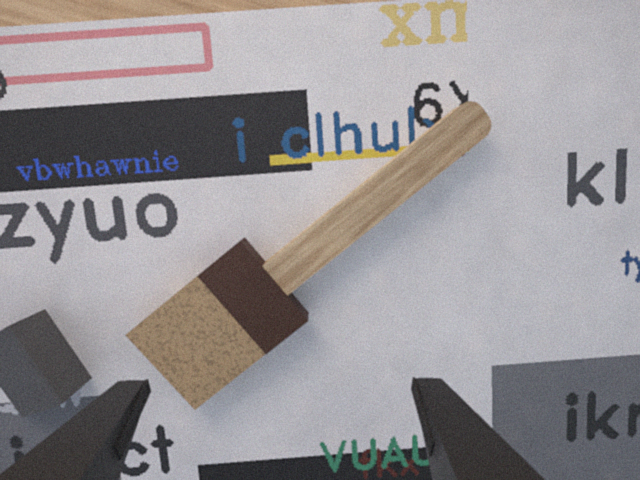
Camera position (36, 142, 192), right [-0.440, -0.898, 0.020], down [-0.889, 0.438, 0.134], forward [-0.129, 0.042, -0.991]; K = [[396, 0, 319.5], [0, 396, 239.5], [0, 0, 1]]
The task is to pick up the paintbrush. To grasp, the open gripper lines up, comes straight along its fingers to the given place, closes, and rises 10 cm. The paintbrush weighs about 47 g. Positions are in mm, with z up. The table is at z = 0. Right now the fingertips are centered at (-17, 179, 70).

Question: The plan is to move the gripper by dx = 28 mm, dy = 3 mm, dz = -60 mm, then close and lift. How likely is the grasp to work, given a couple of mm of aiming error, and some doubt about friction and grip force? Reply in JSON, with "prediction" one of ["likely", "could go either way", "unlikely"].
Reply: {"prediction": "could go either way"}

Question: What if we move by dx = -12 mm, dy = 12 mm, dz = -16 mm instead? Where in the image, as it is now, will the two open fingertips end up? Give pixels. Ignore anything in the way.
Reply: (155, 405) and (385, 403)

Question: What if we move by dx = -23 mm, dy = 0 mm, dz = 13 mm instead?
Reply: (171, 473) and (454, 469)

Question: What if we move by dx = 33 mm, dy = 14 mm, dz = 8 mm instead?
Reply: (42, 323) and (329, 322)
